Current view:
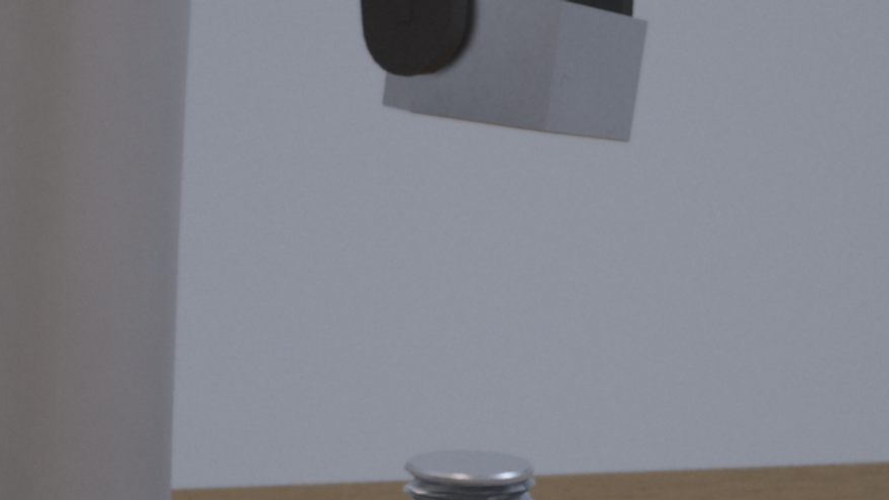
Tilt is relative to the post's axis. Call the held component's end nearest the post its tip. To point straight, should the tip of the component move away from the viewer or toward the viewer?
toward
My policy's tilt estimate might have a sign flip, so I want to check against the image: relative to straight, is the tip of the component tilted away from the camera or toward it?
The tip is tilted away from the camera.
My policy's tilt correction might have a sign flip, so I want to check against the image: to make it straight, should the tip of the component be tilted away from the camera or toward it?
The tip should be tilted toward the camera.
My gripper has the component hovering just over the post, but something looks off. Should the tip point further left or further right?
Further right.
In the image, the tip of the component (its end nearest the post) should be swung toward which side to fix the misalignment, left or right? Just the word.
right
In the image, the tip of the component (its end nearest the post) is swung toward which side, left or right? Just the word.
left
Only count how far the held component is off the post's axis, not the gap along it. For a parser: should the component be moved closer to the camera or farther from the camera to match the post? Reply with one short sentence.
It should be moved farther from the camera.
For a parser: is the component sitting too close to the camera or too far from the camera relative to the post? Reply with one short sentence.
It is too close to the camera.
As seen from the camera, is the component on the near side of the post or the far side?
near
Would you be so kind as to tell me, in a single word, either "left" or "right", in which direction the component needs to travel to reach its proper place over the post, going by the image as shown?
left
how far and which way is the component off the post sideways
4 mm right
